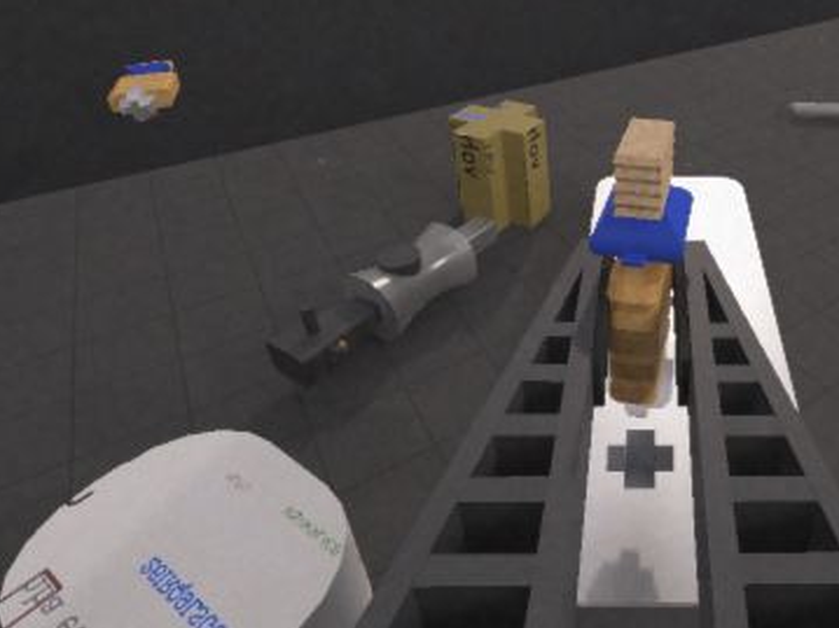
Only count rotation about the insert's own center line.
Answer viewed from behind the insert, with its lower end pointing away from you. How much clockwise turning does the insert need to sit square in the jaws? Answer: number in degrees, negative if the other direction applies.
-9

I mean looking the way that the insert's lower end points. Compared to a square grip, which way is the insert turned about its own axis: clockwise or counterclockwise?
Clockwise

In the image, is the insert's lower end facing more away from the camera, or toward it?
Away

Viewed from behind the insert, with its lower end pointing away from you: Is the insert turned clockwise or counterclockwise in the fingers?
Clockwise
